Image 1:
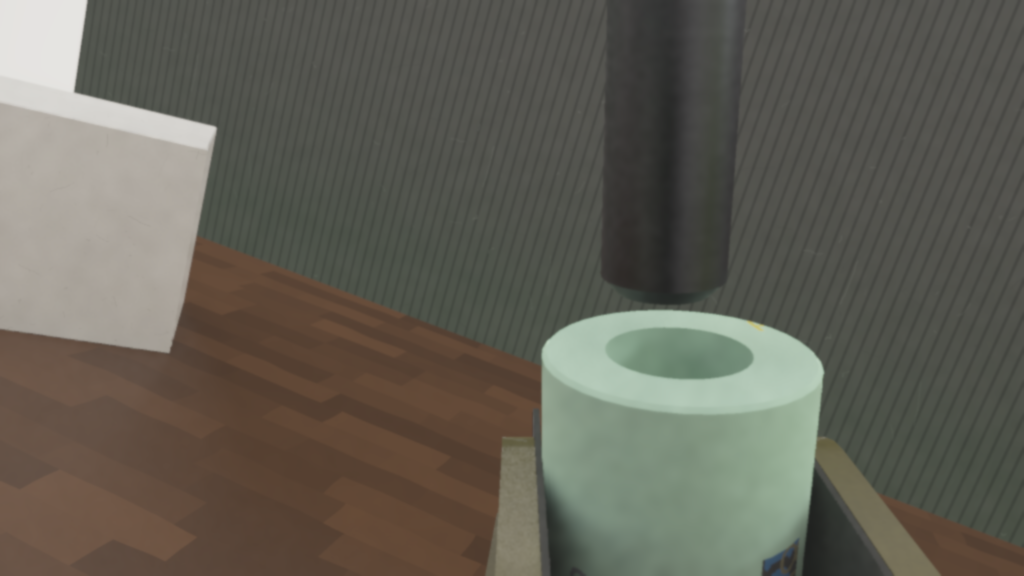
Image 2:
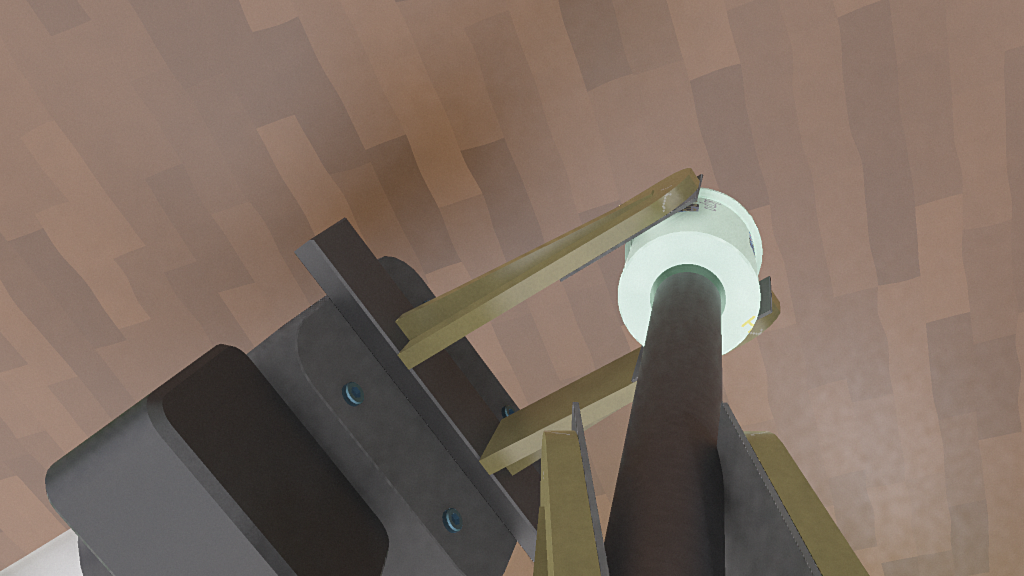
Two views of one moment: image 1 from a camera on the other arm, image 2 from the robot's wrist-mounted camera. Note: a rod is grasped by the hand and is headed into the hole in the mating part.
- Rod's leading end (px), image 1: (662, 291)
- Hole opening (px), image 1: (678, 351)
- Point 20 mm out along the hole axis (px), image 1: (690, 120)
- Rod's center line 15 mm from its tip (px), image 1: (670, 117)
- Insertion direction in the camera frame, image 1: [0.01, 0.96, 0.28]
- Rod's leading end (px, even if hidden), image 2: (687, 300)
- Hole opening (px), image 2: (687, 299)
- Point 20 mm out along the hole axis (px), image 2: (682, 346)
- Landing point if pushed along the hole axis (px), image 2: (688, 289)
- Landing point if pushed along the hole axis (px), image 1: (659, 347)

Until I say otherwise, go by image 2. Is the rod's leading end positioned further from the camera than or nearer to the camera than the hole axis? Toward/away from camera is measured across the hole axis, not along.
Nearer

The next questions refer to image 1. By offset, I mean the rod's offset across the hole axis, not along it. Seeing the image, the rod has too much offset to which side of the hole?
The left

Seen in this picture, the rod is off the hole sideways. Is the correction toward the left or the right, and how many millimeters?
Toward the right, 1.6 mm
